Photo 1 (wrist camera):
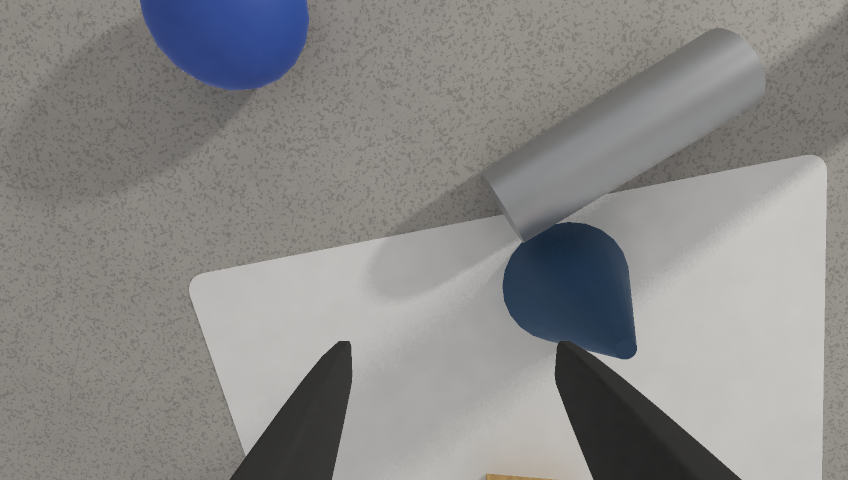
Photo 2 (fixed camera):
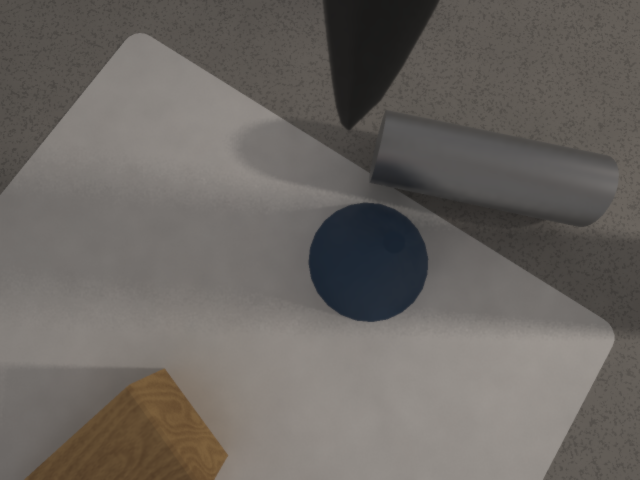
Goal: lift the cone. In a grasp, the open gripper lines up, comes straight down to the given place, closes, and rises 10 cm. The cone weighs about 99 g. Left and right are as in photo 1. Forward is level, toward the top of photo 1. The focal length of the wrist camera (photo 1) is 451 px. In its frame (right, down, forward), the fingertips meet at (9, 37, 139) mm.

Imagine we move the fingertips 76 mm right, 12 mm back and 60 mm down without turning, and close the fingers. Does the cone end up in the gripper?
Yes
